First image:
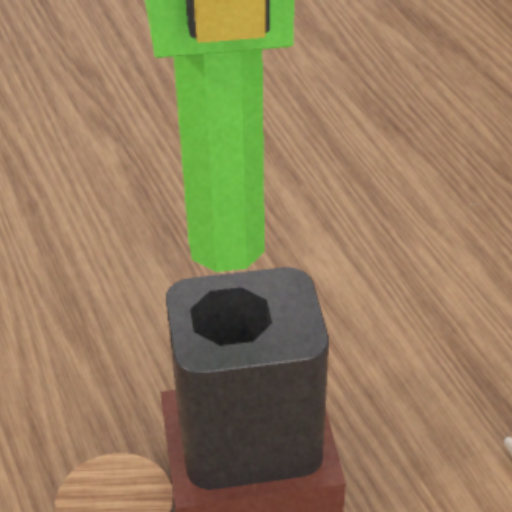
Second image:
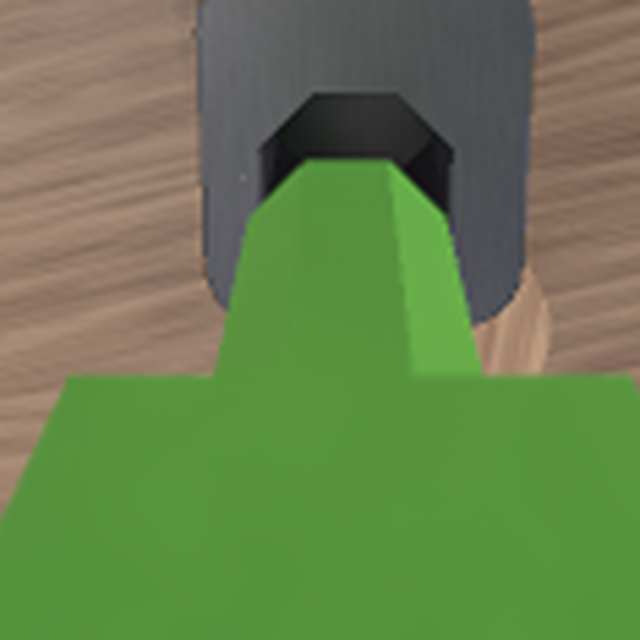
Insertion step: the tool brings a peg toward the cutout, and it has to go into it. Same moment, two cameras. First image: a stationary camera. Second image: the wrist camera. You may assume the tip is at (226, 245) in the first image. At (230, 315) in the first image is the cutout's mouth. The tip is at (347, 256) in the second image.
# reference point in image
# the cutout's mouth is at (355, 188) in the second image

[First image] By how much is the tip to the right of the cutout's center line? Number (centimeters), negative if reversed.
-0.04

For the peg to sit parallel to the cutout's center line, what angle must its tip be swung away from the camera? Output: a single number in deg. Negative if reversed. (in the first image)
-0.3

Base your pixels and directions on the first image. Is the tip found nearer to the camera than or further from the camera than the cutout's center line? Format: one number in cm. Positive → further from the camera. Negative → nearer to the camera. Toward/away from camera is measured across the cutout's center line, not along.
0.10
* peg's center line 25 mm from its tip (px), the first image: (223, 187)
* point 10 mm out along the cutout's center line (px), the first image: (230, 295)
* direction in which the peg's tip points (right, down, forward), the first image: [-0.03, 0.66, 0.75]
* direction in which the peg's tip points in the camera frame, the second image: [0.00, -0.37, 0.93]
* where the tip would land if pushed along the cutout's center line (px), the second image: (348, 190)
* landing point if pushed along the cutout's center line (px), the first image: (229, 313)

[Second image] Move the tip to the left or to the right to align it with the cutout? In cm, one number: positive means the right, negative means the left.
0.11

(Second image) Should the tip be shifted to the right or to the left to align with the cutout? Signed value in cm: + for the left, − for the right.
-0.11
